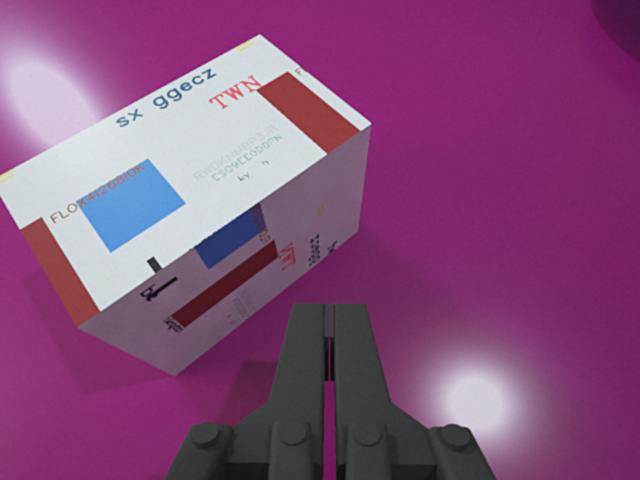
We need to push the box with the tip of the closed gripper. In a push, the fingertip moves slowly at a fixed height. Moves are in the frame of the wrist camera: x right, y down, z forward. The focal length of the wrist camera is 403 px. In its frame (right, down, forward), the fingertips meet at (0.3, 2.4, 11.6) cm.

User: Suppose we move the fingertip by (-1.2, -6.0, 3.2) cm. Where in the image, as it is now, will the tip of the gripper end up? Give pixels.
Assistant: (295, 144)

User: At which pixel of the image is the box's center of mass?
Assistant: (215, 211)

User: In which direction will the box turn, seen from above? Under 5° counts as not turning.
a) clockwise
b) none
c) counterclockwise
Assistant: c

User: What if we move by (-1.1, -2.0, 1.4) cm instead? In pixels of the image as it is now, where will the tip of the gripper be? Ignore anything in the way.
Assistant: (293, 253)

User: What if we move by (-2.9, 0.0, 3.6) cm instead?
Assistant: (250, 304)
